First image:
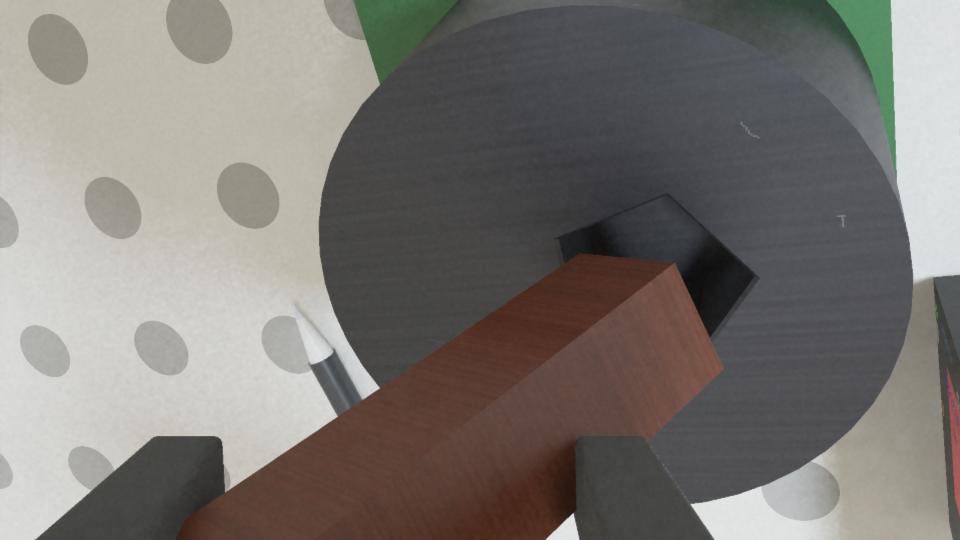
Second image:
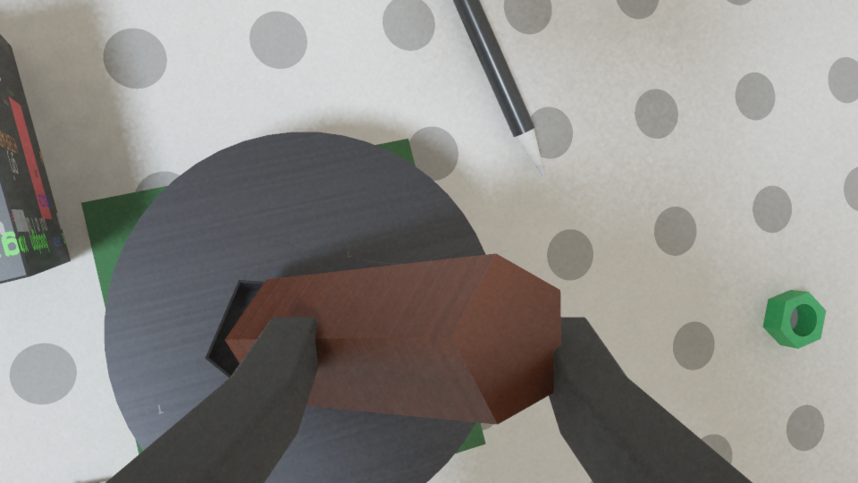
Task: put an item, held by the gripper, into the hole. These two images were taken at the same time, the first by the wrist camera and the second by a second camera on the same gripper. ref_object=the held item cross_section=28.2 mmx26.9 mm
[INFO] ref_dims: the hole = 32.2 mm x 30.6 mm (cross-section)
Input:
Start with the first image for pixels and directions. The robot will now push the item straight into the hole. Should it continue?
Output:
No. Tilt the item's back end 26° to the right, pivoting on its leading end. Roll it 15° anticlockwise, as seen from its back end. Then push it straight in.
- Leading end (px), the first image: (638, 328)
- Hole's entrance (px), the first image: (649, 285)
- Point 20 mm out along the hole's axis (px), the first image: (634, 358)
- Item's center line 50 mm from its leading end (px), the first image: (411, 513)
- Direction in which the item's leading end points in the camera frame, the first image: [0.66, -0.41, 0.63]
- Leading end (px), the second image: (281, 340)
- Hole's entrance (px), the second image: (276, 339)
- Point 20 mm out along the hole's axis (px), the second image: (283, 339)
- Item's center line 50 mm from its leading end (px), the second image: (419, 338)
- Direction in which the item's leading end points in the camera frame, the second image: [-0.66, 0.09, 0.74]
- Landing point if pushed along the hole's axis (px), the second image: (277, 340)
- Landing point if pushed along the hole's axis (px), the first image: (647, 284)
